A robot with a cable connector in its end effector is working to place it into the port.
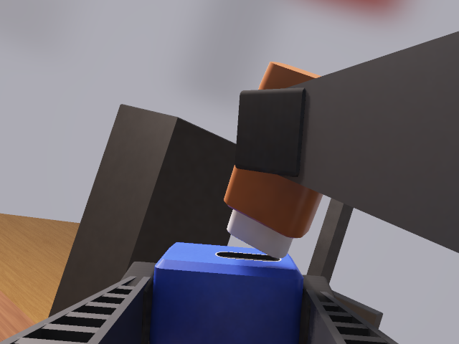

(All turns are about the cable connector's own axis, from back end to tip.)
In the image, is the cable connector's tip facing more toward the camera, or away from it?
Away
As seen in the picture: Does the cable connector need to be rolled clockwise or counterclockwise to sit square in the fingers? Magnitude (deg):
21° clockwise
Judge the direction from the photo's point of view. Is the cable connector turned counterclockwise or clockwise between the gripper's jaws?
Counterclockwise
